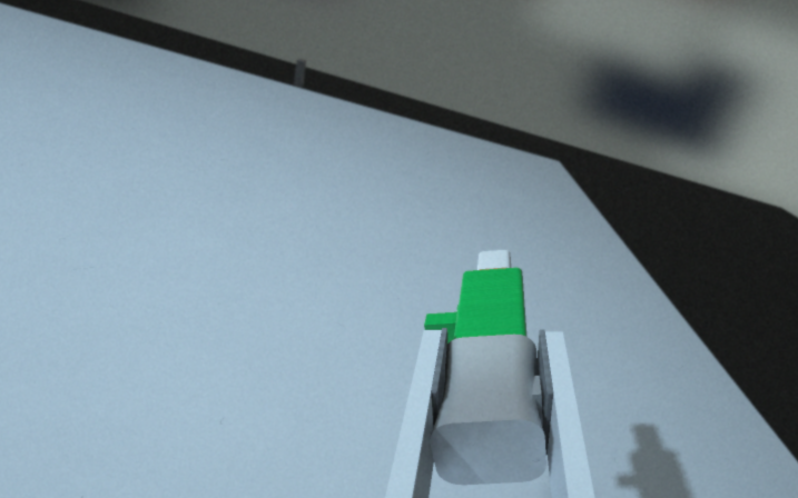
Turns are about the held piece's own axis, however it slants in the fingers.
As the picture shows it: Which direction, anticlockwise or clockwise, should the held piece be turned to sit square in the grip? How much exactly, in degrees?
6° clockwise

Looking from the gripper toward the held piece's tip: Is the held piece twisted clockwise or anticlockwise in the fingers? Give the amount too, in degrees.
6° anticlockwise
